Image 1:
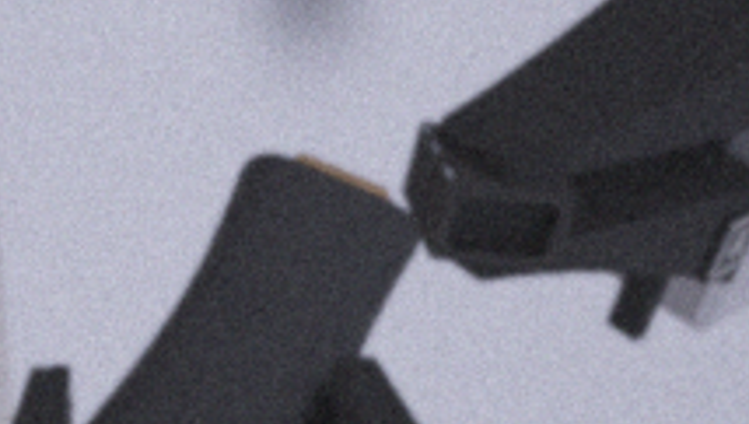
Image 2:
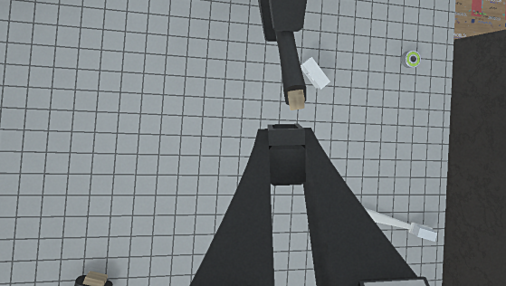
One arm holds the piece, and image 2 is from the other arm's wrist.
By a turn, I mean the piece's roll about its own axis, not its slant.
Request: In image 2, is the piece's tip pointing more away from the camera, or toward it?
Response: Toward
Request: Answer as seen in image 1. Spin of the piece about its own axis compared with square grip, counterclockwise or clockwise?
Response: Clockwise
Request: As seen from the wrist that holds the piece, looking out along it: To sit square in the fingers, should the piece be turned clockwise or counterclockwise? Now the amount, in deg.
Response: Counterclockwise, 13 degrees
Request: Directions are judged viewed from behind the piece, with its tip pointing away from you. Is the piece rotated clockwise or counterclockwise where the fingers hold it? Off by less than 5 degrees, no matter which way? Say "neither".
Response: Clockwise
